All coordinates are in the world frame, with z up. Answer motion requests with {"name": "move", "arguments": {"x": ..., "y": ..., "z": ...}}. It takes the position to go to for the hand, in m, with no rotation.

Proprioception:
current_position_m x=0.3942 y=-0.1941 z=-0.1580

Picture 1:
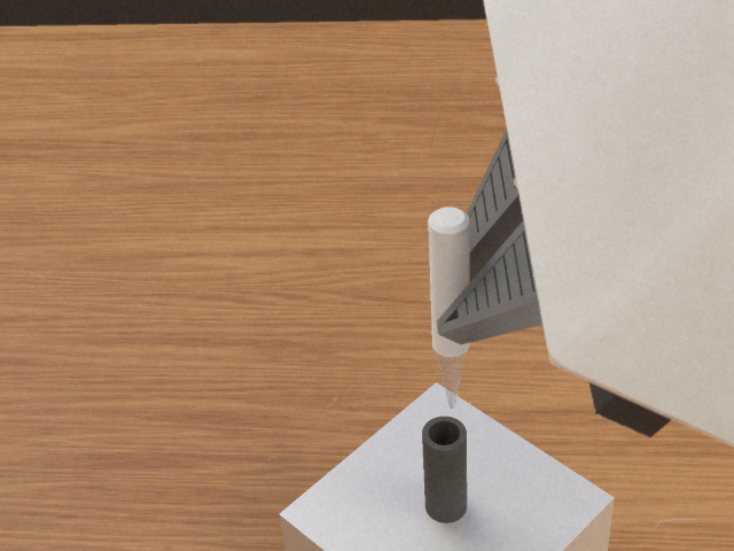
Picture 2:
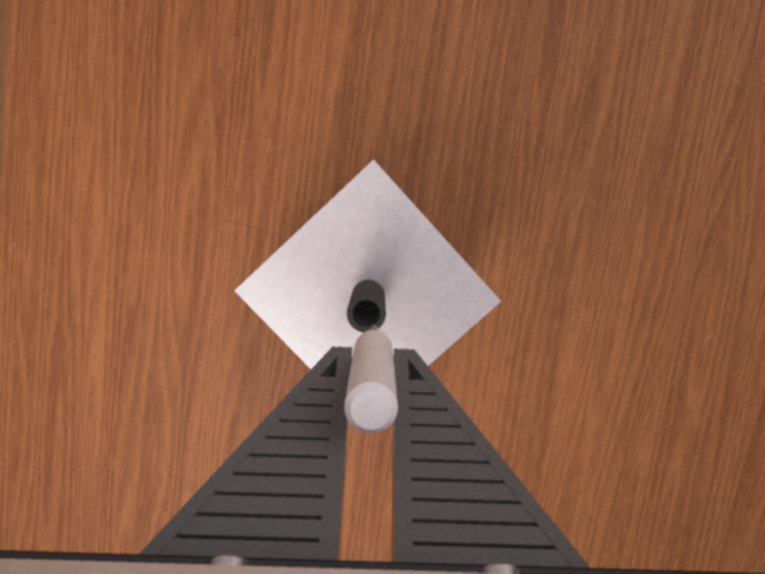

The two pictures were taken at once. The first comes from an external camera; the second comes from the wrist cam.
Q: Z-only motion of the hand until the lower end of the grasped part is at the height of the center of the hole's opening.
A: {"name": "move", "arguments": {"x": 0.3942, "y": -0.1941, "z": -0.1649}}
